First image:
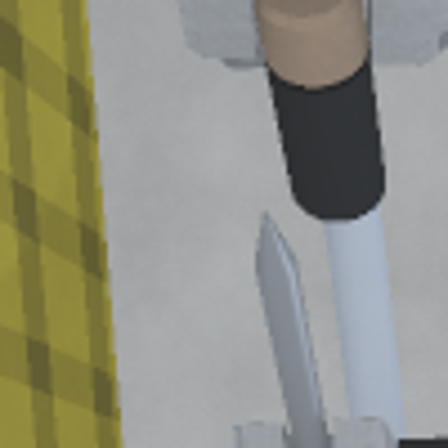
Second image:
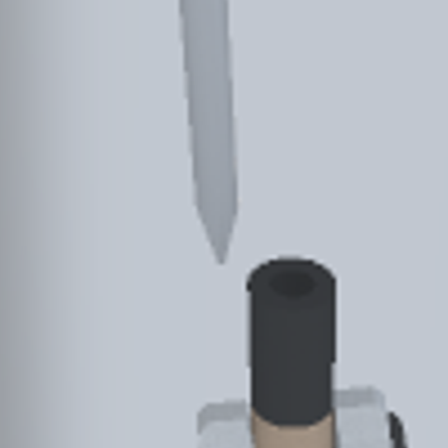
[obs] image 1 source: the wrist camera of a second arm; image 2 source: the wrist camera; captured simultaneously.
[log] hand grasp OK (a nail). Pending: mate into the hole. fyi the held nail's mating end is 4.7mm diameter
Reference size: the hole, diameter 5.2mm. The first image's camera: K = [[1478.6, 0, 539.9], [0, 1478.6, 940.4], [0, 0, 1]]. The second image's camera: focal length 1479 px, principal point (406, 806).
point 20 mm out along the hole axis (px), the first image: (359, 312)
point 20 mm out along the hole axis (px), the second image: (291, 112)
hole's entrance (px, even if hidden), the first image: (338, 183)
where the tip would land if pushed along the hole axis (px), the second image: (221, 269)
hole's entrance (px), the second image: (292, 283)
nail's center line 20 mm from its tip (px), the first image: (291, 343)
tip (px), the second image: (221, 263)
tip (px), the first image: (266, 215)
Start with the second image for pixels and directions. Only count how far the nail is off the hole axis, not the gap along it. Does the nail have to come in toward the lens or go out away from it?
in
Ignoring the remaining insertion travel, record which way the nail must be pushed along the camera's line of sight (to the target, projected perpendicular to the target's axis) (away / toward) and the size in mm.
Toward, 3 mm
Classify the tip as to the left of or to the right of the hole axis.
left
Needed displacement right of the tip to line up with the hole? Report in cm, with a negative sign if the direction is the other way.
+0.8
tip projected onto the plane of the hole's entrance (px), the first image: (264, 209)
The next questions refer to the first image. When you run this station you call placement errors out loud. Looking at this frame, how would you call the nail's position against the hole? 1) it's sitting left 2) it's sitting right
1
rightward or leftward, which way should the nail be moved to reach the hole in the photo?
rightward
